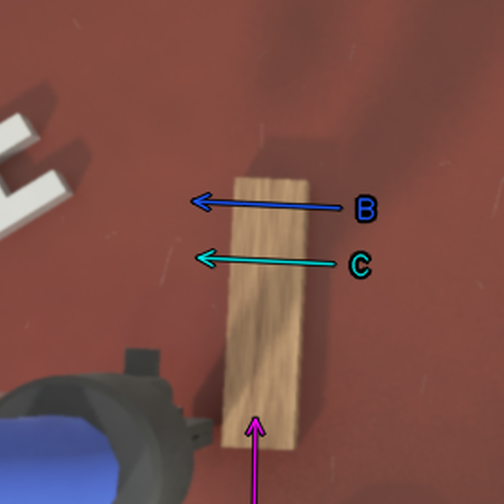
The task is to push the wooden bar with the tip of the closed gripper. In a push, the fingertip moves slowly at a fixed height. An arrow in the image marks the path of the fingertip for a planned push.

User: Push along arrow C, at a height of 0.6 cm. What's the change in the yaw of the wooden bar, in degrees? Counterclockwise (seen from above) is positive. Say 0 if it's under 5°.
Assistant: 46
